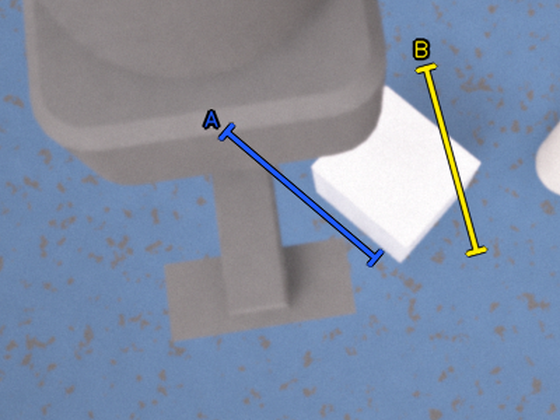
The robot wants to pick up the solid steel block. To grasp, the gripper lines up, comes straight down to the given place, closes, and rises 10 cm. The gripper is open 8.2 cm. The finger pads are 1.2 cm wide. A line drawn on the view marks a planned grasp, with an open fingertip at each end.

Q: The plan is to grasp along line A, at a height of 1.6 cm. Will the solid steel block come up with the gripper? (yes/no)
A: no
